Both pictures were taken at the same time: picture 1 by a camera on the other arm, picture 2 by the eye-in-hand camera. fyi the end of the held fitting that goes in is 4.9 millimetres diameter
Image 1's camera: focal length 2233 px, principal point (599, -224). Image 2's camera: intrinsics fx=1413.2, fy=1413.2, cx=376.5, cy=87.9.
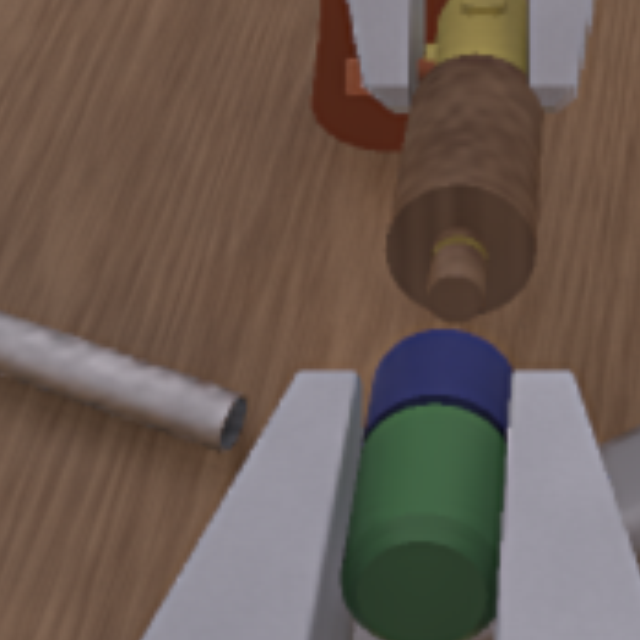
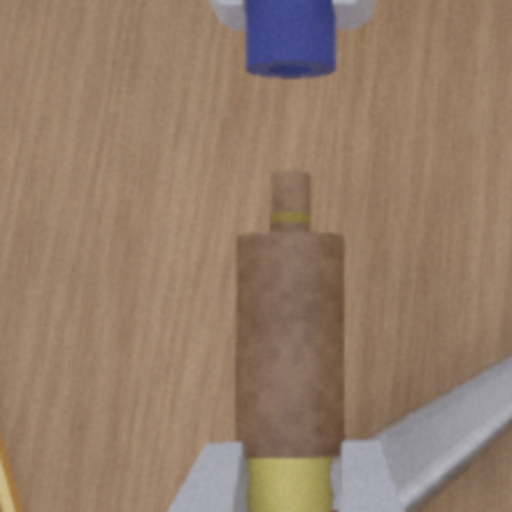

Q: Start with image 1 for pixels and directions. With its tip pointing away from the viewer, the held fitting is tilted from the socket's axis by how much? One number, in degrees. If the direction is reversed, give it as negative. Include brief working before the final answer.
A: Tip at (455, 299)
50 mm back along its center line: (485, 43)
If it were straight, that would be at (484, 43)
The difference has a component of 0.3 px away from the viewer
At about 8.59 px/mm, that's 0.3 / 8.59 = 0.0 mm
Its rear end leans asin(0.0 / 50) = 0° that way
Answer: 0
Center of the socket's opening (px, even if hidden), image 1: (445, 391)
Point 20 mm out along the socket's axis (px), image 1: (460, 258)
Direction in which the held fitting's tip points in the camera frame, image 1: [0.00, 0.32, -0.95]
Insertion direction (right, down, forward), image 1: [0.00, 0.32, -0.95]
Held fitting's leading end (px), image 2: (290, 173)
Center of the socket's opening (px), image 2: (290, 69)
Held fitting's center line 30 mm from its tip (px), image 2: (289, 422)
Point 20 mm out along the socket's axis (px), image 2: (290, 228)
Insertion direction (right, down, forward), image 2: [-0.01, -0.98, 0.19]
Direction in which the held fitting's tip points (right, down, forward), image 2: [-0.01, -0.98, 0.19]
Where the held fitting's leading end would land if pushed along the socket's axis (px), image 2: (290, 69)
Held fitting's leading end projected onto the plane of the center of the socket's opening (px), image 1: (444, 390)
